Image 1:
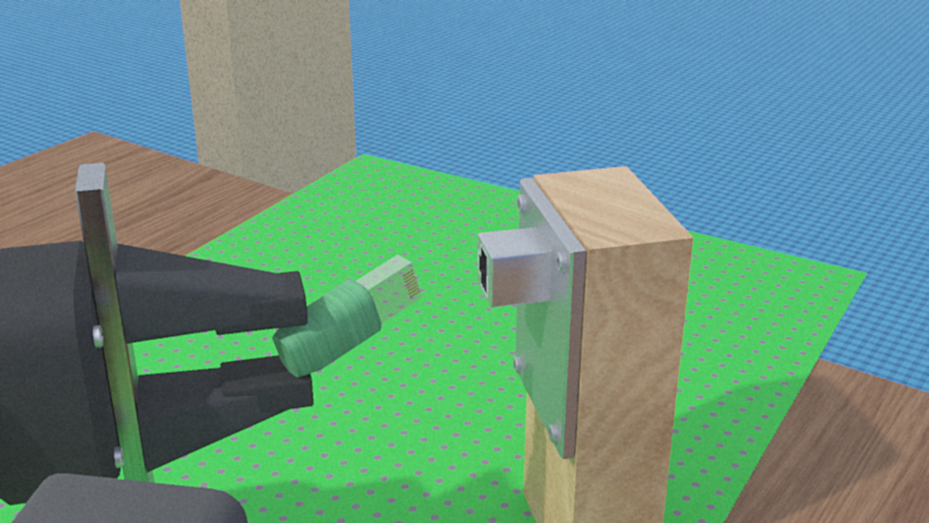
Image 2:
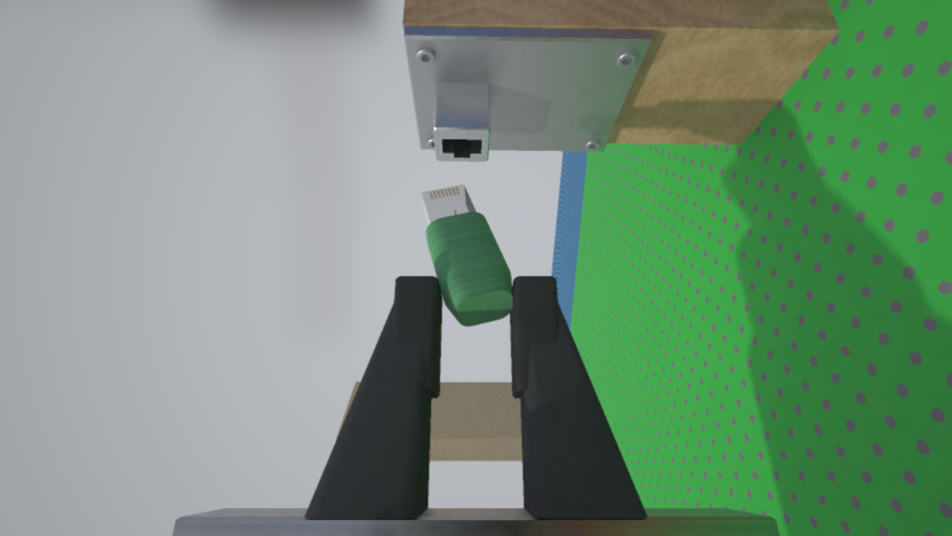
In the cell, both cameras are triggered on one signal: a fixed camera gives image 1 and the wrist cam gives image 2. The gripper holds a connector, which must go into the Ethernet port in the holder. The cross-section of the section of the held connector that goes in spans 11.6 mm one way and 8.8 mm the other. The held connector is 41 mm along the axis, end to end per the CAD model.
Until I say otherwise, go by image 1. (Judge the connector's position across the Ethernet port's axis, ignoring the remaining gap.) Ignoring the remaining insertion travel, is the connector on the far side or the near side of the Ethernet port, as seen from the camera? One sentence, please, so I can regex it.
It is on the near side.
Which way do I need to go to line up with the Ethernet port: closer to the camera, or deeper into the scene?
Deeper into the scene.
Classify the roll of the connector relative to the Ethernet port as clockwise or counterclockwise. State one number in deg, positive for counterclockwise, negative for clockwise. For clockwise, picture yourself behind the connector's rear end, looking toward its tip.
1
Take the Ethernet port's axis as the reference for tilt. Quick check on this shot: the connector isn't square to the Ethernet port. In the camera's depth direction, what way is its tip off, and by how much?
Away from the camera, 15°
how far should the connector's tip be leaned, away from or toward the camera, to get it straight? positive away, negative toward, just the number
-15°
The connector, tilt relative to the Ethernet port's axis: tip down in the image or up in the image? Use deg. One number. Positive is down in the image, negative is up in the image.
-24
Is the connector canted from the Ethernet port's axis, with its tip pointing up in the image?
Yes
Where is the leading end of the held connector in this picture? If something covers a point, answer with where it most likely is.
[410, 275]
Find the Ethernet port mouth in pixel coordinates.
[484, 270]
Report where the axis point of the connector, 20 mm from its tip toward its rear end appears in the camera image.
[351, 313]
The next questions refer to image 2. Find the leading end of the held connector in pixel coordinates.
[443, 198]
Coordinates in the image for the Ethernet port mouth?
[461, 146]
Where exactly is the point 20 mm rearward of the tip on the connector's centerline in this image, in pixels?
[461, 245]
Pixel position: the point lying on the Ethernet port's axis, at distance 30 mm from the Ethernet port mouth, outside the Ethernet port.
[460, 236]
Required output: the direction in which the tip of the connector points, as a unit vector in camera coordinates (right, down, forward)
[-0.26, -0.66, 0.71]
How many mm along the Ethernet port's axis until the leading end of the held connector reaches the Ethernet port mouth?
22 mm
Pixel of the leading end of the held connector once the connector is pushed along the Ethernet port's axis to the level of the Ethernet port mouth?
[446, 132]
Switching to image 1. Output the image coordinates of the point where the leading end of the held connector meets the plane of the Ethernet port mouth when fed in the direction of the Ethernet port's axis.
[490, 266]
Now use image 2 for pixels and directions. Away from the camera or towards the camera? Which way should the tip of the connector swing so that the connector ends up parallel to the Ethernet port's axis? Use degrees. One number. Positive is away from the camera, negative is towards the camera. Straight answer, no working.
-25
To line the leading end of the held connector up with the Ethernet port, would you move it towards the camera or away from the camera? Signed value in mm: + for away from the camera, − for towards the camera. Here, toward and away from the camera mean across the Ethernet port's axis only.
6
